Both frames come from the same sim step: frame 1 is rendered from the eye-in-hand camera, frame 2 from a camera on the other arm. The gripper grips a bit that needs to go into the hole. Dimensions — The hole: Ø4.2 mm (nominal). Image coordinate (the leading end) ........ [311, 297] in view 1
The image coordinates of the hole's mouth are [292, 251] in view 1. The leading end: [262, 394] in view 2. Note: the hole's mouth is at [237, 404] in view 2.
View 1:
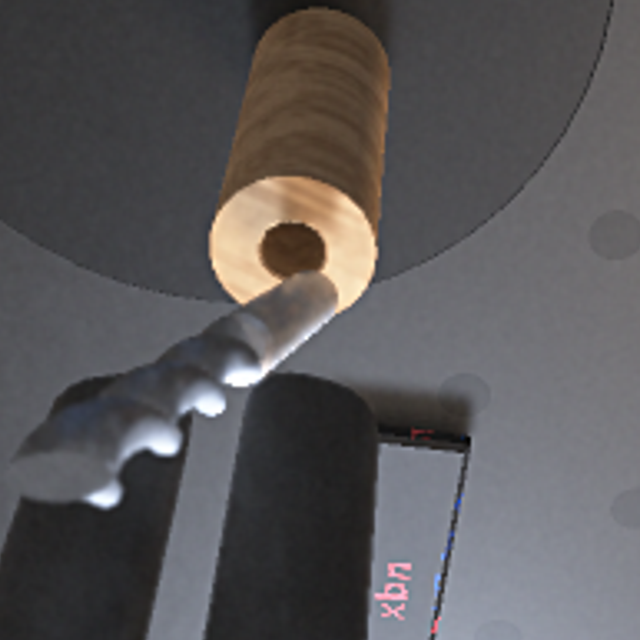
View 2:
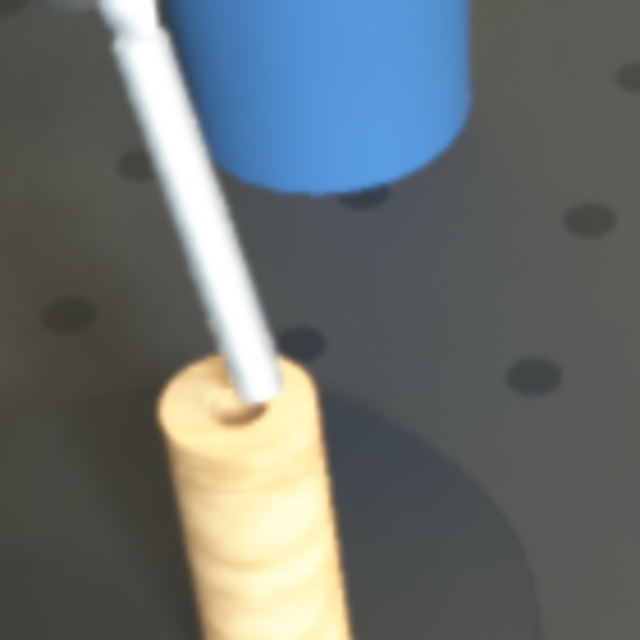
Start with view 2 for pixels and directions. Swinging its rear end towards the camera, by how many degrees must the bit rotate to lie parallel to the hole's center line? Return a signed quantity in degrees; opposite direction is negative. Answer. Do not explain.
23.1

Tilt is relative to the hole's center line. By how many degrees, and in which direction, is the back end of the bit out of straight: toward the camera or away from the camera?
23.1°, away from the camera

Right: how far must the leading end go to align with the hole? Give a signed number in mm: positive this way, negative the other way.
-2

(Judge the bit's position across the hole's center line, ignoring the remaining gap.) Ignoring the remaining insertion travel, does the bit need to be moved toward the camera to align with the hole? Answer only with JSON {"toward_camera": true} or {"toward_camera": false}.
{"toward_camera": false}

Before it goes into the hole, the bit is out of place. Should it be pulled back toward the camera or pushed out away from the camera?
Pushed out

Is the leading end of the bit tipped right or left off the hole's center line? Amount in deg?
right, 9.9°

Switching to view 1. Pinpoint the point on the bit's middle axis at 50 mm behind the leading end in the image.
[104, 444]

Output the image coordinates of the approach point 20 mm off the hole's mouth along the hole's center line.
[264, 430]

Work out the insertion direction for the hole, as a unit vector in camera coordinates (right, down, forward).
[0.01, -0.57, 0.82]

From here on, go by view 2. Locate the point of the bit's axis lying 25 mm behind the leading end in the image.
[136, 34]

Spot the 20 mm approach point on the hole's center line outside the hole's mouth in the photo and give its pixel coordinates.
[198, 166]

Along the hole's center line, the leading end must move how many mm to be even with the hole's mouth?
2 mm

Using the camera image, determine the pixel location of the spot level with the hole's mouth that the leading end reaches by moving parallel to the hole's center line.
[265, 418]

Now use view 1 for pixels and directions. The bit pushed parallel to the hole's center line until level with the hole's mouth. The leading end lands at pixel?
[313, 281]
